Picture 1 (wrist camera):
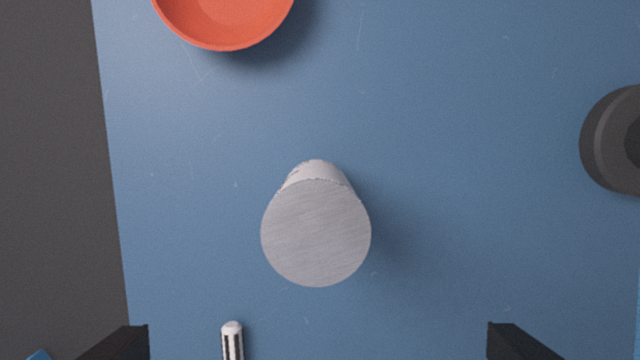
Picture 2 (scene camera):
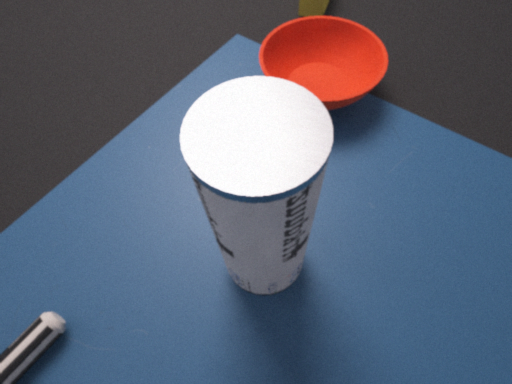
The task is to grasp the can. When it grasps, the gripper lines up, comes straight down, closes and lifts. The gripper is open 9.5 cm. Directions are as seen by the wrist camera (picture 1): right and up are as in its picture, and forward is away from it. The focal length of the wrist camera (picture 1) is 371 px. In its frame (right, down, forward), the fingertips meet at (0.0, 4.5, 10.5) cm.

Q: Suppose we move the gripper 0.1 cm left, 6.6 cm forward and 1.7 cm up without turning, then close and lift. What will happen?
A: The fingers miss it, and close on air.
